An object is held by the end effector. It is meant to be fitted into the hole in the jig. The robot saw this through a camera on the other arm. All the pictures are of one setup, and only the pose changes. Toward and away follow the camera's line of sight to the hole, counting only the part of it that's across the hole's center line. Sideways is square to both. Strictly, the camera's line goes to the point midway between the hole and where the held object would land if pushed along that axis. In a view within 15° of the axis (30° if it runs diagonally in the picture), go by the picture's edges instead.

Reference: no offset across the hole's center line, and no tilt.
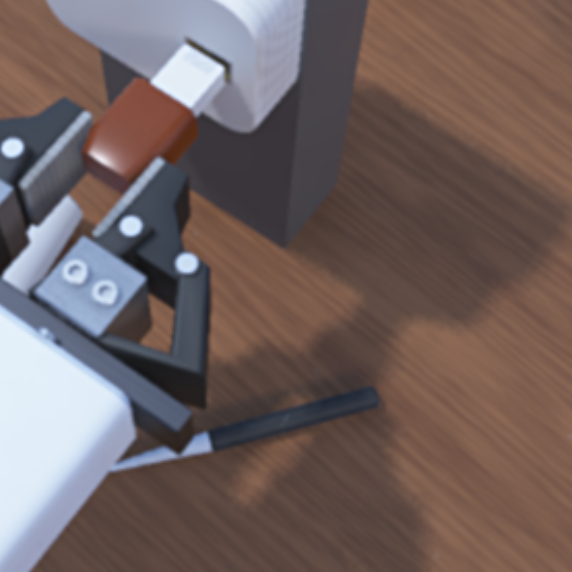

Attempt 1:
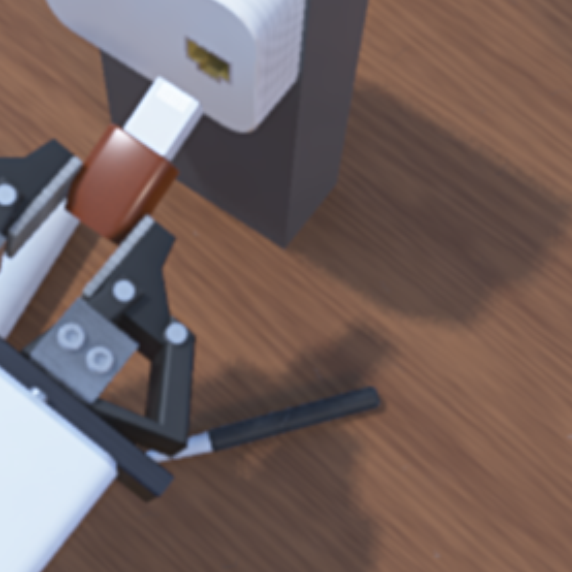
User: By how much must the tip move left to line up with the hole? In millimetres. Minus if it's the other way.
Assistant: 0.5

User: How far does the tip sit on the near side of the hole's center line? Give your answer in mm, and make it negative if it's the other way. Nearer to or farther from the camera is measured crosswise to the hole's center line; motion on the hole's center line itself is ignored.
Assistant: 2.9

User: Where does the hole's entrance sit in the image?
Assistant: (208, 60)

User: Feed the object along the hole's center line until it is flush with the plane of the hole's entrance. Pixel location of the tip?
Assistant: (213, 57)

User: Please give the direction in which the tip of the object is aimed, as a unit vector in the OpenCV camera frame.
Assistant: [0.56, -0.83, -0.03]

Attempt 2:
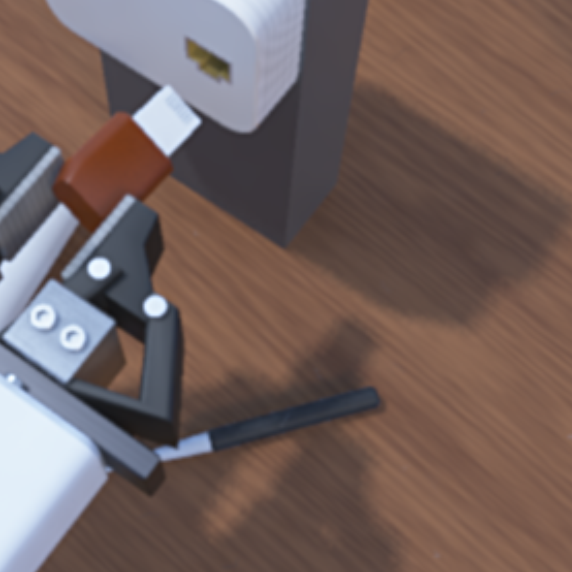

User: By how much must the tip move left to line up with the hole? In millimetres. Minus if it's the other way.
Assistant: 2.2

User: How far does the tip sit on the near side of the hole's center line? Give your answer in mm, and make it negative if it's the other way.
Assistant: -4.7

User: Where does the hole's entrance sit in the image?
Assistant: (208, 60)

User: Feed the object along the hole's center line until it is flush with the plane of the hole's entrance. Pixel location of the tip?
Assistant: (209, 73)

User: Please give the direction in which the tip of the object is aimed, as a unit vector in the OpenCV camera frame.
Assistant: [0.58, -0.68, 0.44]
